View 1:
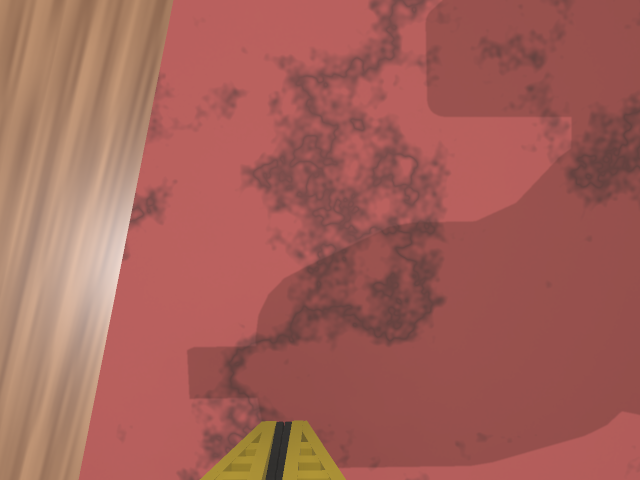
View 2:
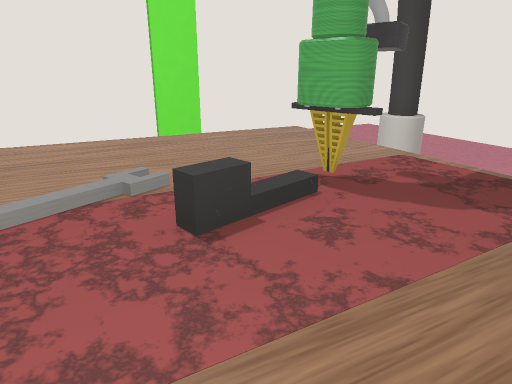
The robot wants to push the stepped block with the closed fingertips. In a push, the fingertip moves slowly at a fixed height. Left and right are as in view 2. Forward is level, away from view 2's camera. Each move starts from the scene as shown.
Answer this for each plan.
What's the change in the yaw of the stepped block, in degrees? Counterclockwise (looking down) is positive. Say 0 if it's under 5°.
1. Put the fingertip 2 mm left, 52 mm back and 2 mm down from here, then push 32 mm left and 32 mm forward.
16
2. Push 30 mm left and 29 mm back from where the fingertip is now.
0
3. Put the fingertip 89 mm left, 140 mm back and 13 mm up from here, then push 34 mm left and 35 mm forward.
-25
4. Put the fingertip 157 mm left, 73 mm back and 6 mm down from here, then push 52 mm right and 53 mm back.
33
